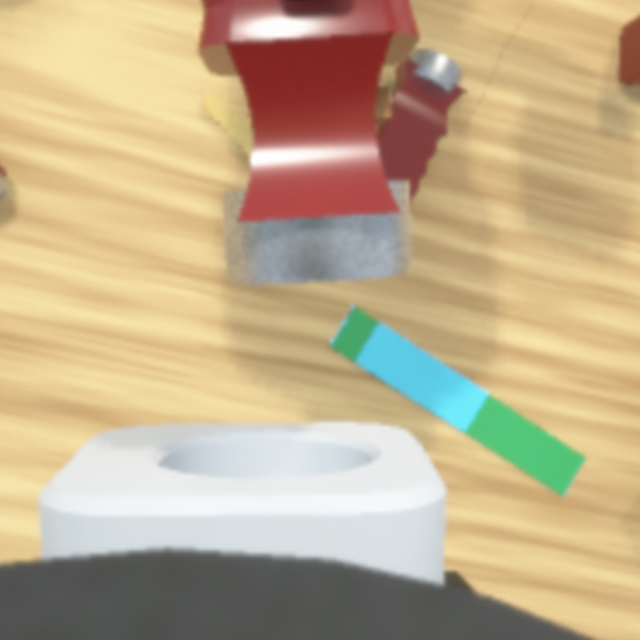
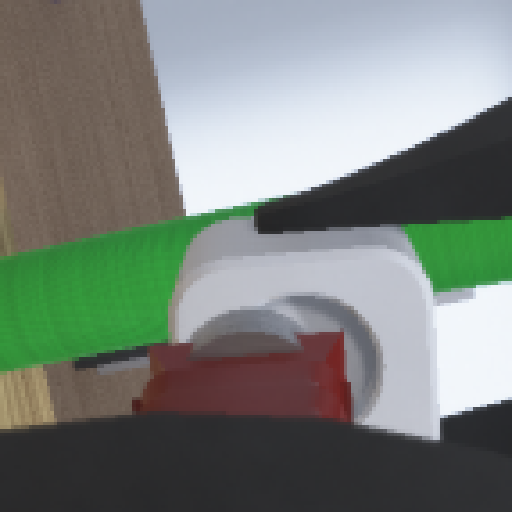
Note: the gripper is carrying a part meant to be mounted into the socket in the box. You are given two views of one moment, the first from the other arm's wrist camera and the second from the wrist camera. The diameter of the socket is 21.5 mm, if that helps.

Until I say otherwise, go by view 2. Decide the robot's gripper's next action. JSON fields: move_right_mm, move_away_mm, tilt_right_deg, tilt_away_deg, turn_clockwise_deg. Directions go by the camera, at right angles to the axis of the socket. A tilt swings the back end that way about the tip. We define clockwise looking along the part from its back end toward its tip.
{"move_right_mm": 6.4, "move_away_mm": 5.1, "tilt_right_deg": 0, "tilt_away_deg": -3, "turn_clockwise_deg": 0}
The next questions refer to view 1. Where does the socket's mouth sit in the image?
(266, 452)
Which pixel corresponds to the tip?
(319, 278)
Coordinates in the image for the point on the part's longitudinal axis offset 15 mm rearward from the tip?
(311, 124)
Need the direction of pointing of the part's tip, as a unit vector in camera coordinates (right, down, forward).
[0.06, 0.98, 0.21]
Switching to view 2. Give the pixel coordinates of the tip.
(252, 378)
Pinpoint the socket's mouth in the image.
(301, 371)
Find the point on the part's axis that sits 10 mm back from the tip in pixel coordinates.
(250, 411)
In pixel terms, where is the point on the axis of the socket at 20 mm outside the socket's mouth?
(304, 426)
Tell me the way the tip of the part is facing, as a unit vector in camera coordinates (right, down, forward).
[0.00, -0.33, 0.94]
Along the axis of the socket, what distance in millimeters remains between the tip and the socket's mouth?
17 mm
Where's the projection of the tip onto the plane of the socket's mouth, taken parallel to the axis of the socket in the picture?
(254, 336)
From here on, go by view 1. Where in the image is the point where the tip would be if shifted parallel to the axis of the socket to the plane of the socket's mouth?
(321, 440)
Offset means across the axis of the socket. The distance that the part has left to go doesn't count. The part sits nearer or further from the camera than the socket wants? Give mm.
Further, 6 mm.
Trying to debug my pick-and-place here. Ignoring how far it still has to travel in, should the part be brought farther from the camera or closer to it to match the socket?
Closer
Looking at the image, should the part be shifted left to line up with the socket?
Yes
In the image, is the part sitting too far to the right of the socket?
Yes
